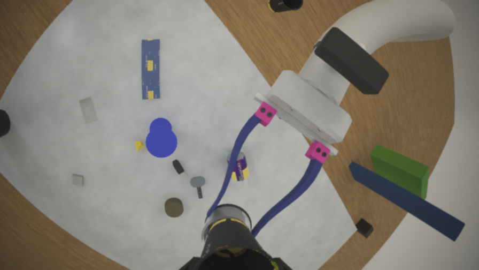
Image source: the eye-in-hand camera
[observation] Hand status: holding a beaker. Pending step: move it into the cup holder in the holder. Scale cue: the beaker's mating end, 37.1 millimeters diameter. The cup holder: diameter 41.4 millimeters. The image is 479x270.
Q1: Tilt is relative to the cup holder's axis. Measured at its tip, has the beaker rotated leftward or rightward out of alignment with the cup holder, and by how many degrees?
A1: Leftward, 7°
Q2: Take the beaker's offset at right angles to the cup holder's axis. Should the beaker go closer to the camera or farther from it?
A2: Farther
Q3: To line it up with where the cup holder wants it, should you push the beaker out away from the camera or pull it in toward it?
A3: Push out
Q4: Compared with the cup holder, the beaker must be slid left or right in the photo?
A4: Left
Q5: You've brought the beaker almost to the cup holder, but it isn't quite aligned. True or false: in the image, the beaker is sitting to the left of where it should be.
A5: False
